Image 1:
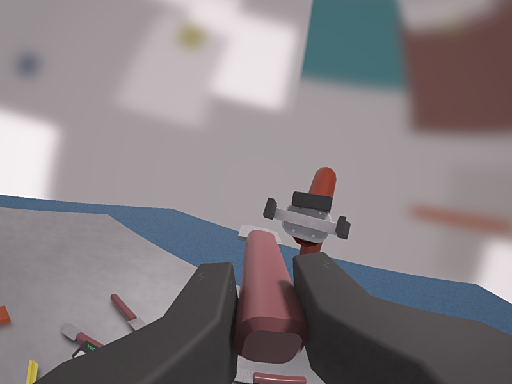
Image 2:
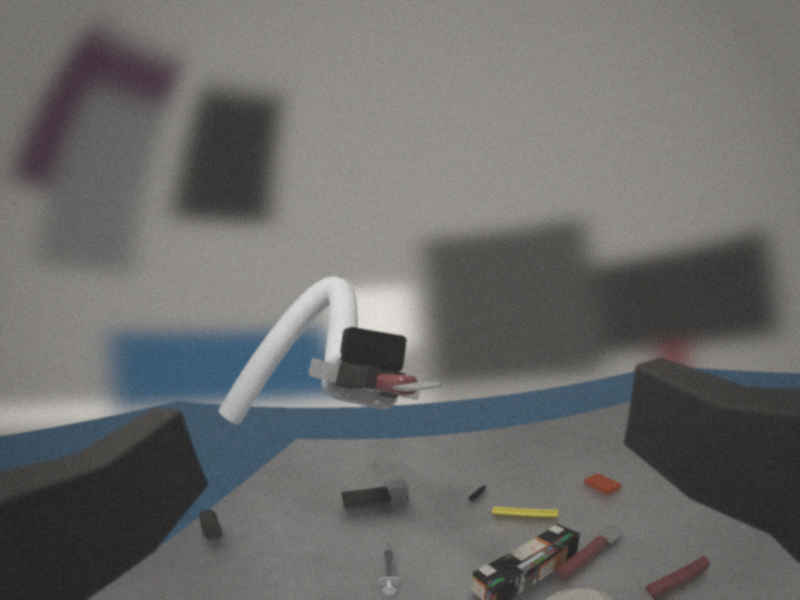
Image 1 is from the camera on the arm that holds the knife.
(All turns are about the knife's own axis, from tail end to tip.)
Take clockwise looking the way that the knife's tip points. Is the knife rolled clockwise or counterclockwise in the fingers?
clockwise

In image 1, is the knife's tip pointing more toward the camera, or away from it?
away

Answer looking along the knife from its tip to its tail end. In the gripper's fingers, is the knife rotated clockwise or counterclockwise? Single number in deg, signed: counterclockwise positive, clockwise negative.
18
